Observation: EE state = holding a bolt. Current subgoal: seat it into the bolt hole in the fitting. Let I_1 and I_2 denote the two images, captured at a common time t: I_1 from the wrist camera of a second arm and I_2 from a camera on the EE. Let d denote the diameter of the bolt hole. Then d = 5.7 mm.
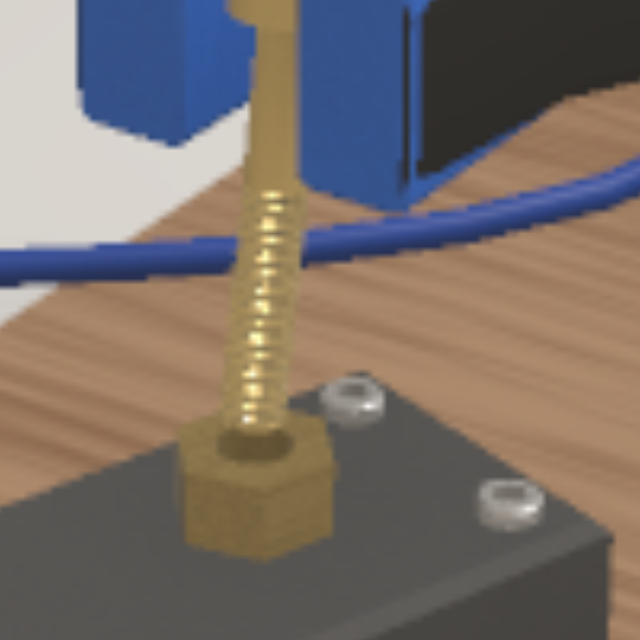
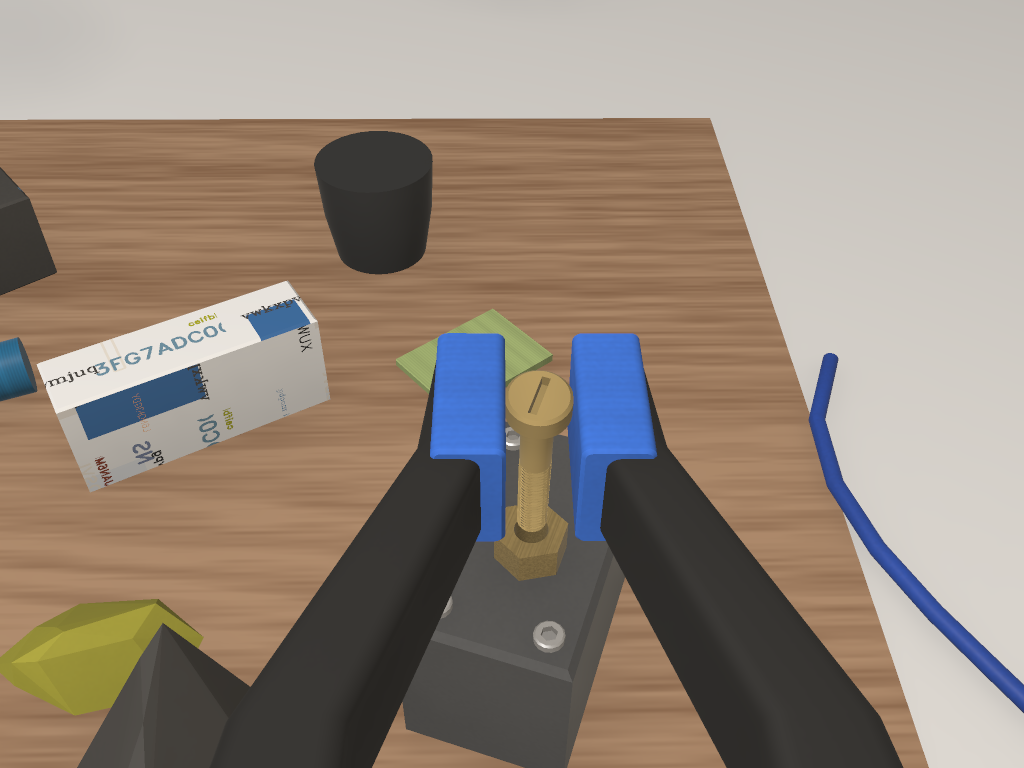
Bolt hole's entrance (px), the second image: (531, 529)

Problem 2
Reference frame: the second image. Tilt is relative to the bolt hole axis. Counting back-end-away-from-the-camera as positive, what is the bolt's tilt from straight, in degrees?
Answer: -9.8 degrees

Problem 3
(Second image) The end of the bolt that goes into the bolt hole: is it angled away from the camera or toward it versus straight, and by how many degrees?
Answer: Away from the camera, 9.8°

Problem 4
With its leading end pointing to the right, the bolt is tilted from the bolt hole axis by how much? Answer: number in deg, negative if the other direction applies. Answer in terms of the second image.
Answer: -0.7
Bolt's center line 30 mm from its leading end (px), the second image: (538, 414)
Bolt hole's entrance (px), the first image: (254, 444)
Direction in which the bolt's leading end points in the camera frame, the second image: [-0.02, 0.60, 0.80]
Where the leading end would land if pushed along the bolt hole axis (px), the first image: (251, 446)
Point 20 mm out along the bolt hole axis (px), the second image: (534, 446)
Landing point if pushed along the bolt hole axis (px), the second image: (531, 527)
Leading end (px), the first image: (251, 420)
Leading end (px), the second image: (531, 519)
